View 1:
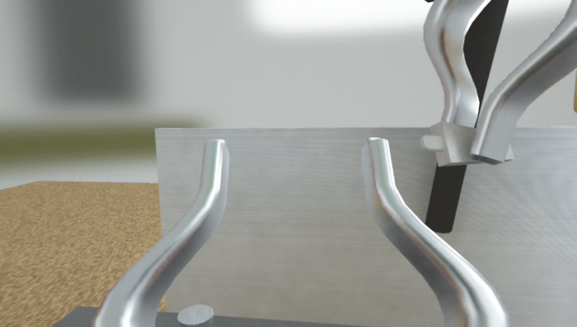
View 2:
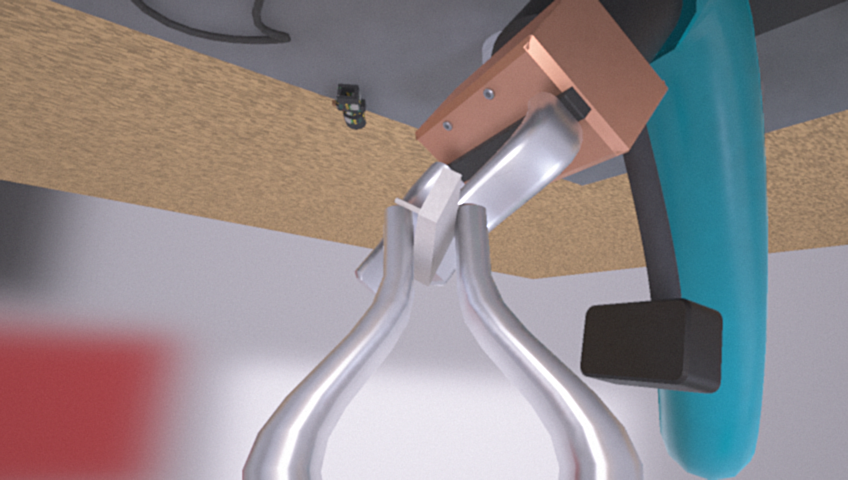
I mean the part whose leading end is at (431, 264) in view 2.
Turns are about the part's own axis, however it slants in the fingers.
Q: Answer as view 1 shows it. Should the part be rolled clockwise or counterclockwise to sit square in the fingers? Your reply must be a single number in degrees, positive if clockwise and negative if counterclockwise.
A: 27

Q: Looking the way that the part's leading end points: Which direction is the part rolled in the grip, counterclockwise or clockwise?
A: Clockwise
